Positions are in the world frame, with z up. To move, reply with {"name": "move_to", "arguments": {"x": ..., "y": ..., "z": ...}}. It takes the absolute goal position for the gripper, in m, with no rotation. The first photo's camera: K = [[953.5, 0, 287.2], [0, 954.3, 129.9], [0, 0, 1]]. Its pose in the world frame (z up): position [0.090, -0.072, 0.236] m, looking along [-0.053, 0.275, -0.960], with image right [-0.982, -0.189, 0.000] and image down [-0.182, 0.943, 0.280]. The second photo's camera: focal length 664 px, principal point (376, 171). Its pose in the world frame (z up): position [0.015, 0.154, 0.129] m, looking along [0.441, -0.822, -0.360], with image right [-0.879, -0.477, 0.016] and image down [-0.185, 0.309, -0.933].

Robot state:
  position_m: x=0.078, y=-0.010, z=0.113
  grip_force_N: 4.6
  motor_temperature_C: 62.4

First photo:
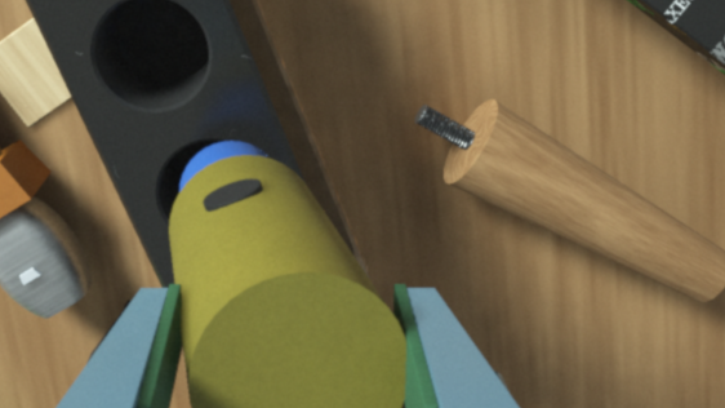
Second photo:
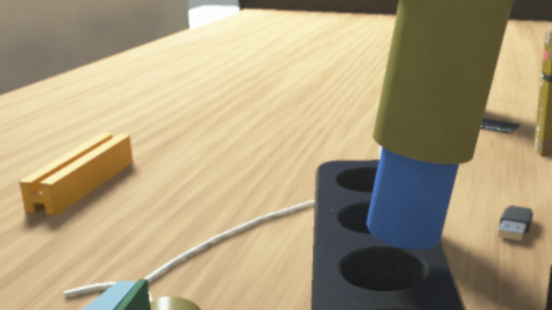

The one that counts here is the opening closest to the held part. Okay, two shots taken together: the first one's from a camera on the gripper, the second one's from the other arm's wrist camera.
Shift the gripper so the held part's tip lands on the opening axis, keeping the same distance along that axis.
{"name": "move_to", "arguments": {"x": 0.081, "y": -0.005, "z": 0.113}}

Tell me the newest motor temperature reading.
62.4 C
